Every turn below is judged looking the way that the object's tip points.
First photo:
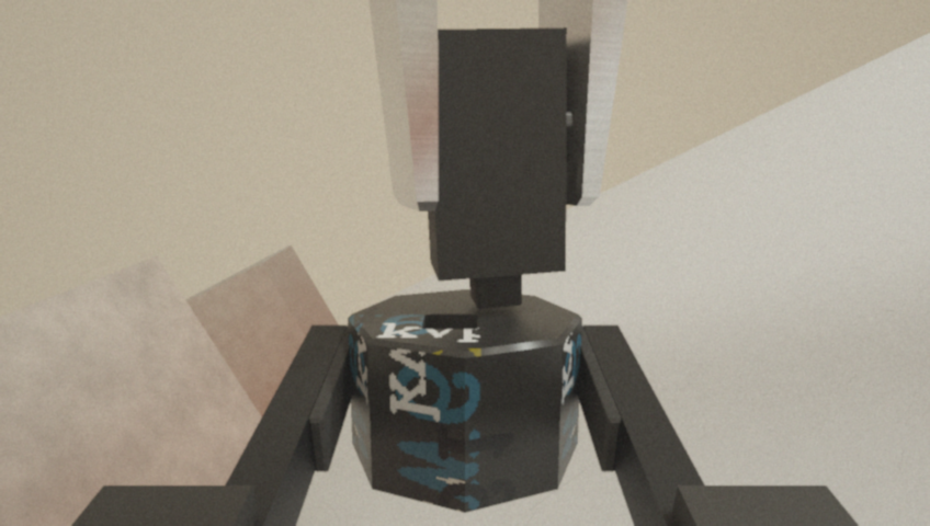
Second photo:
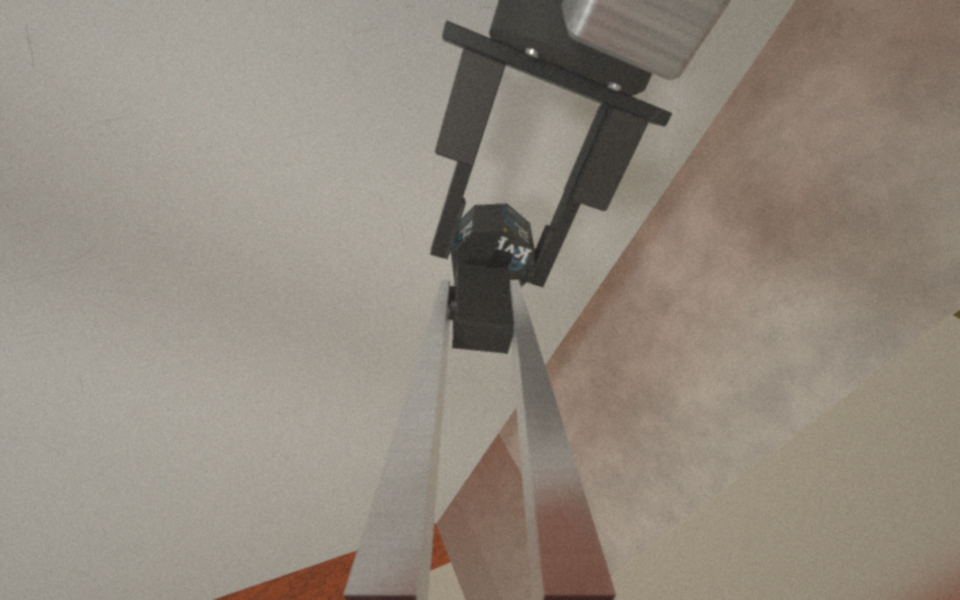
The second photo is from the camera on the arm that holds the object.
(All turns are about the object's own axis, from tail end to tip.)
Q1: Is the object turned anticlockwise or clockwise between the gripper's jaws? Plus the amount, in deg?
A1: Clockwise, 10°
